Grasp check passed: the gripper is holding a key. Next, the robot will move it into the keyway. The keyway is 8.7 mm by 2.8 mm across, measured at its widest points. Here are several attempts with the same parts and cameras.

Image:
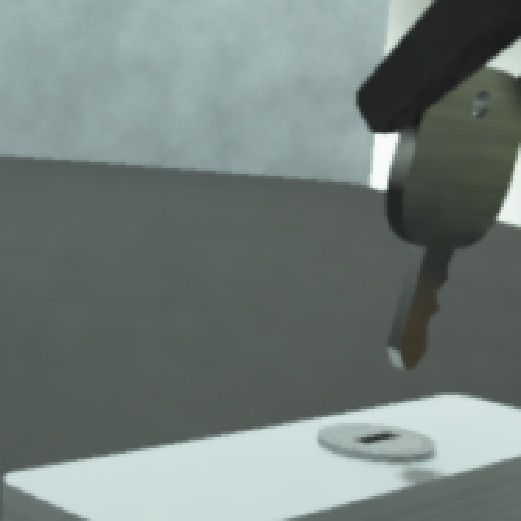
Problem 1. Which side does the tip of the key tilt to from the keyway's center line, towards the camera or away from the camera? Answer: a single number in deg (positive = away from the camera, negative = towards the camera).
4.2
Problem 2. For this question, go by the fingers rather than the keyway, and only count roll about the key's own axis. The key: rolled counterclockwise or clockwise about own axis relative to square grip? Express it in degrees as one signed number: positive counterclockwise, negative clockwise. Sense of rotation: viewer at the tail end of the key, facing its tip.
-0.1
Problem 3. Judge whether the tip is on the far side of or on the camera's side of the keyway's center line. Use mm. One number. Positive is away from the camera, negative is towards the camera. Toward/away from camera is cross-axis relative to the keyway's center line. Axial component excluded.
-2
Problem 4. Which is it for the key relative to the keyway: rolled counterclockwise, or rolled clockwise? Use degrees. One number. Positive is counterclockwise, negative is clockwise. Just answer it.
0.0
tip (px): (403, 366)
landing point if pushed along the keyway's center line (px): (394, 443)

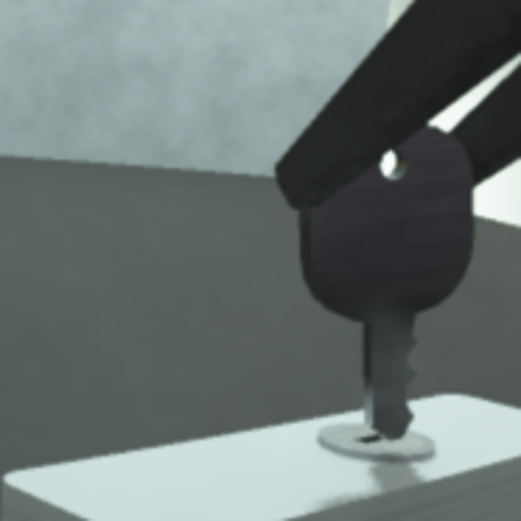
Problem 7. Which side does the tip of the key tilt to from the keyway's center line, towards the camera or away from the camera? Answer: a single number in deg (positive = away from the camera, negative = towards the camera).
7.1
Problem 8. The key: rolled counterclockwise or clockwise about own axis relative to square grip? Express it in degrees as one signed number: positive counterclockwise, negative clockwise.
-19.5
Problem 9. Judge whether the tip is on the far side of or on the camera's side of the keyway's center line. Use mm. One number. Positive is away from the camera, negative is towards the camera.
-7
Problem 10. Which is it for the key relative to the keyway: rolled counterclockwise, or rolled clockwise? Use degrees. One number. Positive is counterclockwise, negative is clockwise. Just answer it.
-19.4
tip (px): (392, 438)
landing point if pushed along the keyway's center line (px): (390, 451)

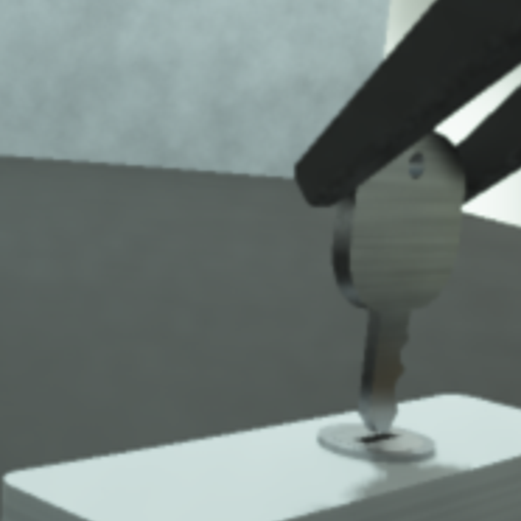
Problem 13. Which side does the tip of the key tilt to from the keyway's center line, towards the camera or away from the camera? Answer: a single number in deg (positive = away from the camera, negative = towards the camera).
0.0
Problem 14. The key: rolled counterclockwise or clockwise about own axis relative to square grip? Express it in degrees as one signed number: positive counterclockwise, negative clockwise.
0.0
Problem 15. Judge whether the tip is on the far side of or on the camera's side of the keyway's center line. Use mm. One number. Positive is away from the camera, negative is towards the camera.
0
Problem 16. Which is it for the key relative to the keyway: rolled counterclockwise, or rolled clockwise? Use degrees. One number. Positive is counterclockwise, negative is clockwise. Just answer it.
0.0
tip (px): (377, 430)
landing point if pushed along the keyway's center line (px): (377, 438)

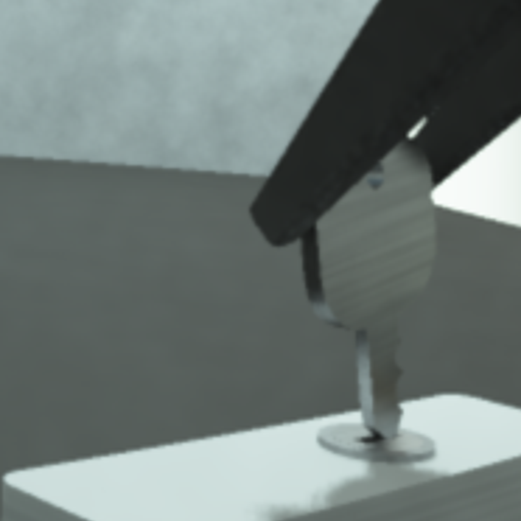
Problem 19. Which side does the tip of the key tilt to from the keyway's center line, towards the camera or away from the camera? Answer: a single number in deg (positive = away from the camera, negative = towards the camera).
9.0
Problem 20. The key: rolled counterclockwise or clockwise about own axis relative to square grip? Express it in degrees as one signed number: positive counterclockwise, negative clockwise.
0.0
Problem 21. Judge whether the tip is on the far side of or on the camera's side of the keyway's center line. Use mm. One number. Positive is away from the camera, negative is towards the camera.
0
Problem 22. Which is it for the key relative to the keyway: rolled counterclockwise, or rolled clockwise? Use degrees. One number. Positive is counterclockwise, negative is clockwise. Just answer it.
0.0
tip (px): (386, 435)
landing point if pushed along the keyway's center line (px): (385, 438)

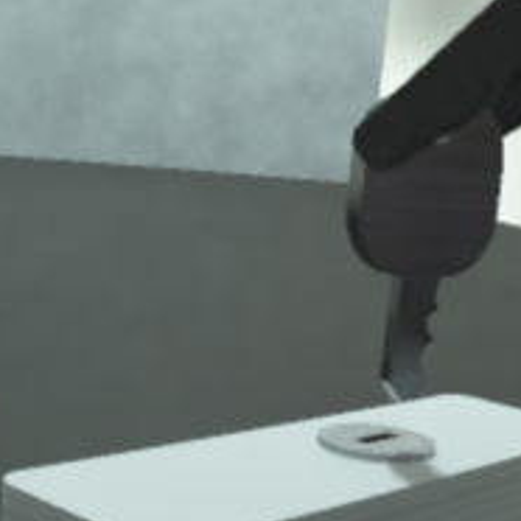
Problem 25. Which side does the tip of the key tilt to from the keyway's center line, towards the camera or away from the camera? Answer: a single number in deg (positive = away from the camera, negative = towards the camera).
0.2
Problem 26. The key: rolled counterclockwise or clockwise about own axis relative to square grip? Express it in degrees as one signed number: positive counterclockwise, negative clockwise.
-29.7
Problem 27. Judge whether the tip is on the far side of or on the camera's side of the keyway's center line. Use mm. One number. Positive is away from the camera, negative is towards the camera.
-2
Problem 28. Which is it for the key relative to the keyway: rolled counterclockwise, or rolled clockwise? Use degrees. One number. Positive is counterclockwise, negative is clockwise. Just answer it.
-12.8
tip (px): (402, 399)
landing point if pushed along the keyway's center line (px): (397, 444)

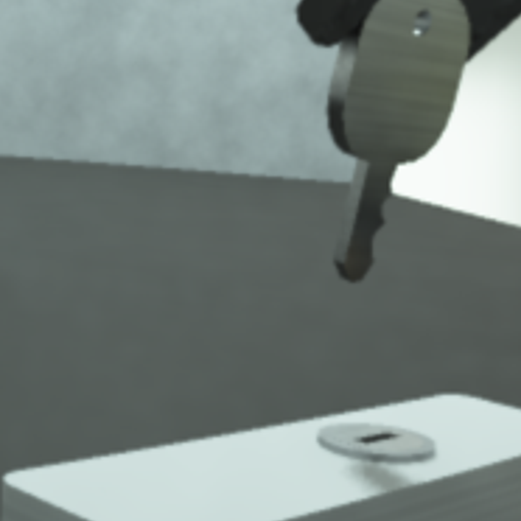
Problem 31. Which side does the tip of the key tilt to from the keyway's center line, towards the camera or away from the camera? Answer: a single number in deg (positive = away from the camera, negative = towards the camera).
5.4
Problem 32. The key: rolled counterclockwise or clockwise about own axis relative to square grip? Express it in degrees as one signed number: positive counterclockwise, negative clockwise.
0.0
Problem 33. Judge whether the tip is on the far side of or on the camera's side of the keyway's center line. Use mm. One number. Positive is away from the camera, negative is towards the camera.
5
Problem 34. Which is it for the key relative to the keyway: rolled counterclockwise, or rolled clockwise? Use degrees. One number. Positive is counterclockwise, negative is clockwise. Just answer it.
0.0
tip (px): (350, 279)
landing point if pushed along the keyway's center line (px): (334, 426)

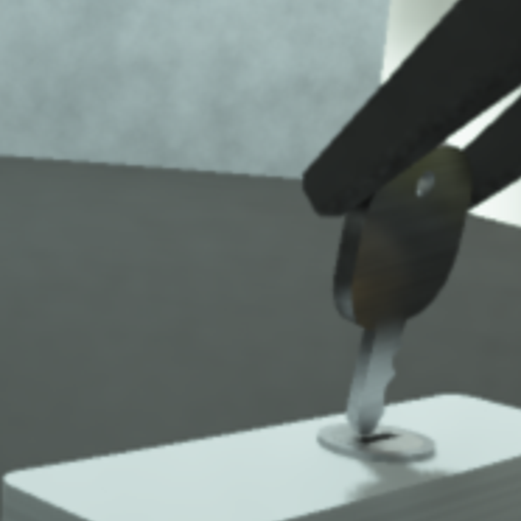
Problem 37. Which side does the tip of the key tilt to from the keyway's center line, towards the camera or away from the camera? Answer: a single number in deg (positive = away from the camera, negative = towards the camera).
12.9
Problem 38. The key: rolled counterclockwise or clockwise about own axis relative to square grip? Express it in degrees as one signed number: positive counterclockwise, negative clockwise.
0.8
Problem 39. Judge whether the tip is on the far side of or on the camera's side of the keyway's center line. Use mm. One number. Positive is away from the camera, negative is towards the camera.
1
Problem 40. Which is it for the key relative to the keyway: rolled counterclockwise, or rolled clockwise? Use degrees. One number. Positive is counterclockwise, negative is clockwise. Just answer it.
2.9
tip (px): (363, 431)
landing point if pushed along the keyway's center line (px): (363, 434)

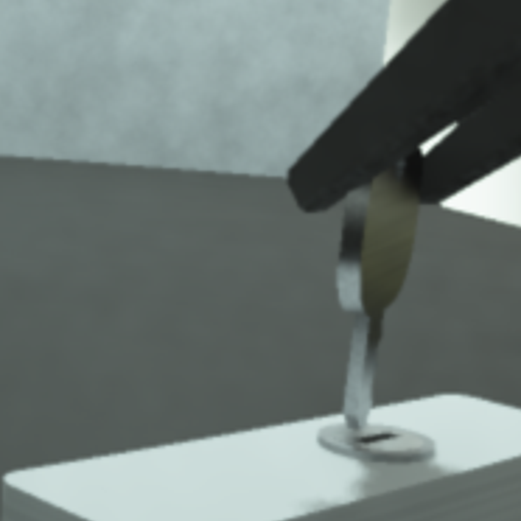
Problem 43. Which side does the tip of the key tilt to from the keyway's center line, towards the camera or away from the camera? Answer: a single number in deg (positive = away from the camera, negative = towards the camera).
4.2
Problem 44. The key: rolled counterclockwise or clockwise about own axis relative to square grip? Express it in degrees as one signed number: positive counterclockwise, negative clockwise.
20.1
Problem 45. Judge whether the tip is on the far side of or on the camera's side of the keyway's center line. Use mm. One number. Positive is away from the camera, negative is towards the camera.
2
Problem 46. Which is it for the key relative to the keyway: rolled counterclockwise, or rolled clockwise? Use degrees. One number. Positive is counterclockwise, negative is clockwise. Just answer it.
20.1
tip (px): (356, 427)
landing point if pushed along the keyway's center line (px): (355, 432)
